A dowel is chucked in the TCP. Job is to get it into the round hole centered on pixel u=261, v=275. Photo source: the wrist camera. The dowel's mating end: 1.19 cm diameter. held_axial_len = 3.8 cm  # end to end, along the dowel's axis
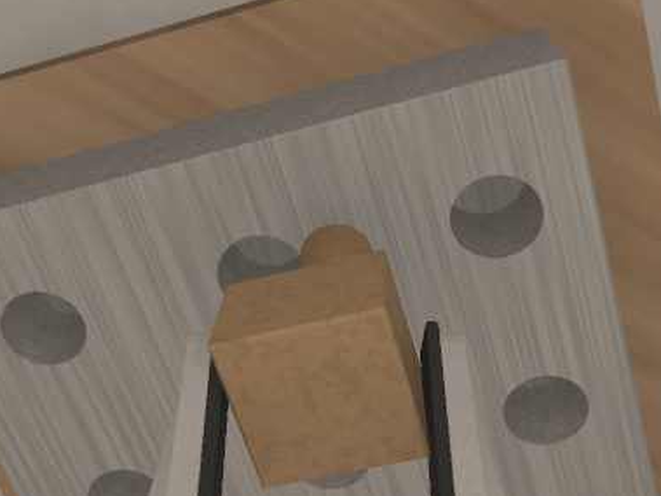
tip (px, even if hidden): x=337, y=254
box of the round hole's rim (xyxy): [217, 235, 306, 313]
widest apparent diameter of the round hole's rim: 90 px
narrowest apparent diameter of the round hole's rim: 77 px
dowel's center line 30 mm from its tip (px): x=324, y=365
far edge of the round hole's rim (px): x=258, y=313
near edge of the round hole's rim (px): x=265, y=235
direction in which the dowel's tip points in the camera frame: [0.07, -0.34, 0.94]
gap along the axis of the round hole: 3 mm
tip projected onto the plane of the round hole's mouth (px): x=337, y=244
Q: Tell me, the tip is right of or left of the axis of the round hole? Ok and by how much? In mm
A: right, 12 mm
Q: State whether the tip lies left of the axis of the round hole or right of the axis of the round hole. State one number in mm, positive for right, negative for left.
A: 12
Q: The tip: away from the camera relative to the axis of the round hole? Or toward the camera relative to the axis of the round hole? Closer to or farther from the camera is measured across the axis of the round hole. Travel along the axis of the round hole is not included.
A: toward
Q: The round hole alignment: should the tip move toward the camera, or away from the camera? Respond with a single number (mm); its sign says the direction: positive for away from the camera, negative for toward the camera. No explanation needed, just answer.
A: 7
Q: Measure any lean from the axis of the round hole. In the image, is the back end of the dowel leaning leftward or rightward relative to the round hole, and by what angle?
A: Leftward, 2°
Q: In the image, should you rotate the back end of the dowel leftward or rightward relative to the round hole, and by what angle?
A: Rightward, 2°
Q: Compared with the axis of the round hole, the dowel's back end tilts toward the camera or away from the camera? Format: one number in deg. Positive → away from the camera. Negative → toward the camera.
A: -1
